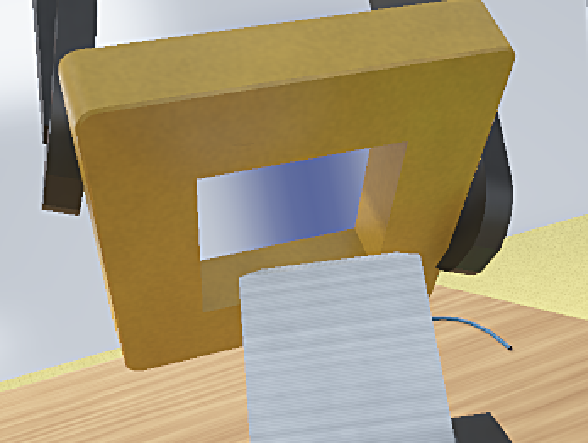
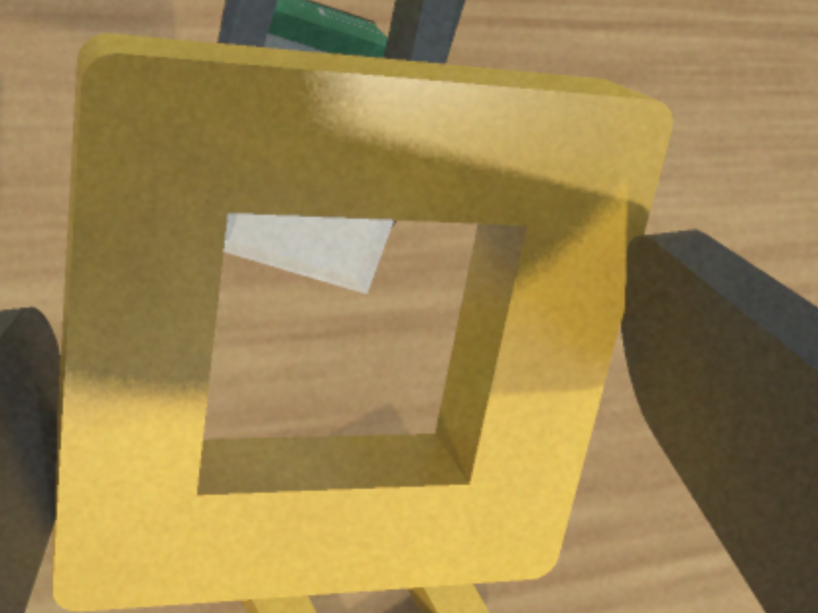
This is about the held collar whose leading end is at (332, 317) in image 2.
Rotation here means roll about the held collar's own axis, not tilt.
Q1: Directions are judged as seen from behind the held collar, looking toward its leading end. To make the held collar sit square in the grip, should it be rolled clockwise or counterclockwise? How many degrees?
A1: counterclockwise, 14.8 degrees
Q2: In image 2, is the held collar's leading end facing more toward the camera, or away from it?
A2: away
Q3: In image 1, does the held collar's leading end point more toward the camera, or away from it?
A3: toward
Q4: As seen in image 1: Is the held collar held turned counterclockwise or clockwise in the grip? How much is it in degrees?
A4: counterclockwise, 14.8 degrees
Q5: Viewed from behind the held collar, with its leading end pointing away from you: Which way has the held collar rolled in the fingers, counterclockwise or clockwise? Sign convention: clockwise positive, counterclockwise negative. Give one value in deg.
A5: 14.8
